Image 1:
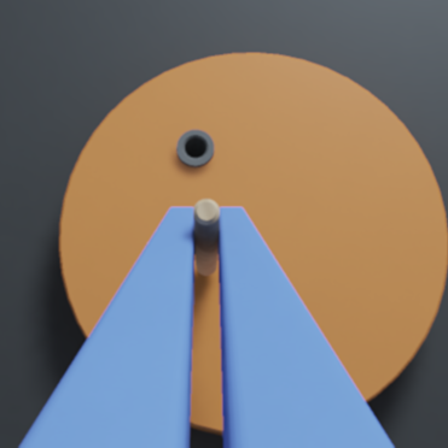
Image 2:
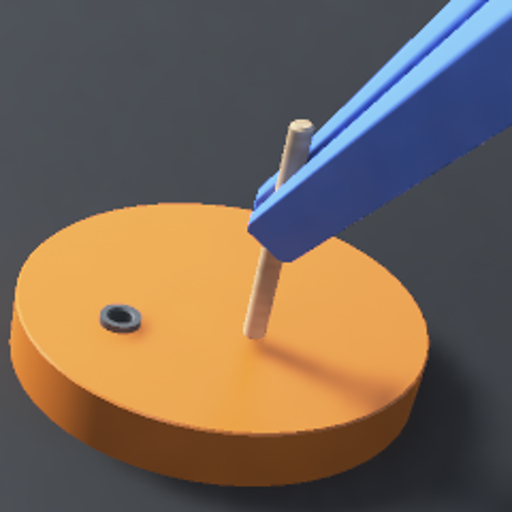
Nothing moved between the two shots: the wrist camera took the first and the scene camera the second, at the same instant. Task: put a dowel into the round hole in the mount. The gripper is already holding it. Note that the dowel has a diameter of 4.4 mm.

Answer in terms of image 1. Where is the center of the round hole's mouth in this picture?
(195, 147)
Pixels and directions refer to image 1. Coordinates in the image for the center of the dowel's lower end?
(206, 265)
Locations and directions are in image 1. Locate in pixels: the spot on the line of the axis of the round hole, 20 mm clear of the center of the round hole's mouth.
(194, 116)
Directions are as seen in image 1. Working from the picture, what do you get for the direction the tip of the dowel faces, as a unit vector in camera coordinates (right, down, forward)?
[0.00, 0.37, 0.93]
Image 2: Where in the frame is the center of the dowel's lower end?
(253, 335)
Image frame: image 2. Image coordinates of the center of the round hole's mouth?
(120, 315)
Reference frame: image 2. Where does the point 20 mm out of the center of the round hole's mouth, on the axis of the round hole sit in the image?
(135, 229)
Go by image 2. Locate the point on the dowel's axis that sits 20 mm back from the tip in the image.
(273, 248)
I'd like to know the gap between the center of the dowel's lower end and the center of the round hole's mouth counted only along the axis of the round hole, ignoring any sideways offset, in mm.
0
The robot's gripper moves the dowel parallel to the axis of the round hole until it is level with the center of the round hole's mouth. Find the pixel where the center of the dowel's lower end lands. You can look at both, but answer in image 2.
(253, 336)
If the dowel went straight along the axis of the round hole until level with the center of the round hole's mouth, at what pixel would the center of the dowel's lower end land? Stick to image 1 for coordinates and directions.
(206, 265)
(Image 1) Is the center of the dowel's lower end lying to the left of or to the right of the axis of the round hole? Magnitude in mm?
2 mm right
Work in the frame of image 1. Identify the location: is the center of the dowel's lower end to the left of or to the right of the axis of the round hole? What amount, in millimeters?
2 mm right
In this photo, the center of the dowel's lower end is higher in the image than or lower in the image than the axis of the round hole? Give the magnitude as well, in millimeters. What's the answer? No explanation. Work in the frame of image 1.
26 mm lower
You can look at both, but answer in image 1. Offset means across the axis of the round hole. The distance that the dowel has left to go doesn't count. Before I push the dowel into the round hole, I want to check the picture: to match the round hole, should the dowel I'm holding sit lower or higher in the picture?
higher
